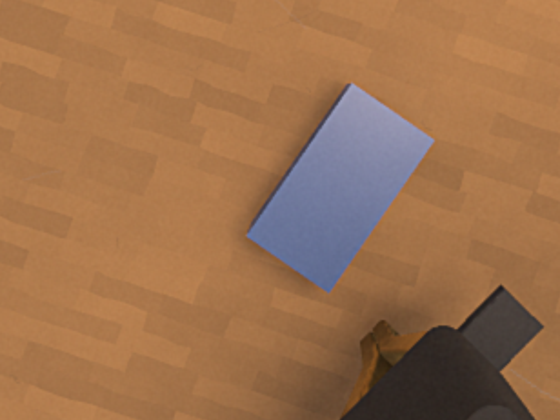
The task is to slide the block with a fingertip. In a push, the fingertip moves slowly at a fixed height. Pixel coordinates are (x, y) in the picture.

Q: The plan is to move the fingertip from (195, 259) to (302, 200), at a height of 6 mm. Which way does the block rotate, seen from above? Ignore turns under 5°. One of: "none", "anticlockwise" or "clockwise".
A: none
